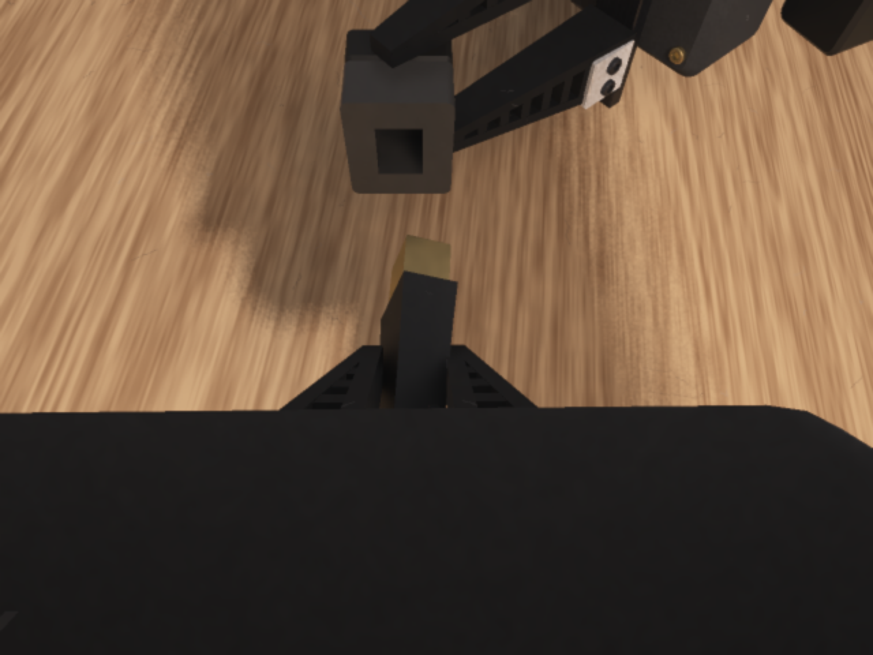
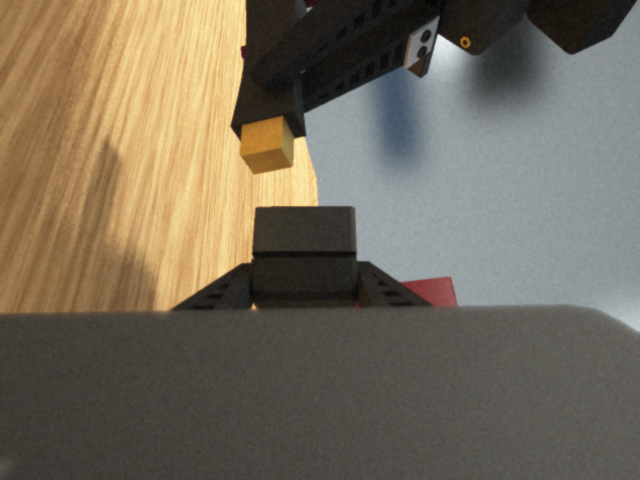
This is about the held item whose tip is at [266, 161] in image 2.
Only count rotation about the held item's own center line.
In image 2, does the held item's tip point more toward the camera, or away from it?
toward
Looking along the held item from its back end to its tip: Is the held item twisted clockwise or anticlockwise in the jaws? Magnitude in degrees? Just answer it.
clockwise, 16 degrees
